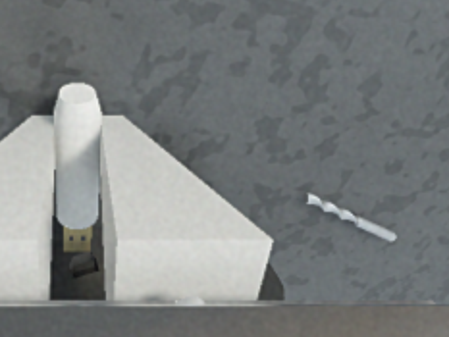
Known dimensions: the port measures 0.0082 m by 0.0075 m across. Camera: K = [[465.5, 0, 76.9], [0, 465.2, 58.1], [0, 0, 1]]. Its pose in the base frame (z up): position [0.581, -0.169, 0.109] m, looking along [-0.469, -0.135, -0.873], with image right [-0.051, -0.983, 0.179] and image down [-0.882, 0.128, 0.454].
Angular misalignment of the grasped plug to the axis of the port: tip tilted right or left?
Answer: left
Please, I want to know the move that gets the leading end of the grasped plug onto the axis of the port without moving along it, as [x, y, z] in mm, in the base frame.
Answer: [0.0, 0.0, 4.0]
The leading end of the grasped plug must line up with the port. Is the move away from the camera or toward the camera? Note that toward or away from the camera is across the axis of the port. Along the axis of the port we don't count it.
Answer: toward
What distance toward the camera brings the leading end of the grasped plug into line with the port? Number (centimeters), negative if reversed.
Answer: +0.4
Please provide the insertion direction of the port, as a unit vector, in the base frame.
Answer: [-0.99, -0.16, 0.00]
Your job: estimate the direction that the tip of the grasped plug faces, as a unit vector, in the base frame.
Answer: [-1.00, 0.05, 0.00]
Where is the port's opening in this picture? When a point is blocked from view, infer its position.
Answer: (83, 264)
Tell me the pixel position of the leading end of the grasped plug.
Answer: (77, 241)
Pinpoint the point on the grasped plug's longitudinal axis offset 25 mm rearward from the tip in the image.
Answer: (77, 179)
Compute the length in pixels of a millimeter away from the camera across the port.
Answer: 2.8
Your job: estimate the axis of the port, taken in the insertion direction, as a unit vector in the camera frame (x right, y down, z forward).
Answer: [0.21, 0.85, 0.48]
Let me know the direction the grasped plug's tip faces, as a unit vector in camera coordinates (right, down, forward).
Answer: [0.00, 0.89, 0.46]
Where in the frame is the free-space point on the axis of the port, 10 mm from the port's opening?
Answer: (76, 242)
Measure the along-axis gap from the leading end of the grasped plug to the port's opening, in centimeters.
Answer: 0.5
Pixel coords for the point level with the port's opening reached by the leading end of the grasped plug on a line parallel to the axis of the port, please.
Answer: (81, 253)
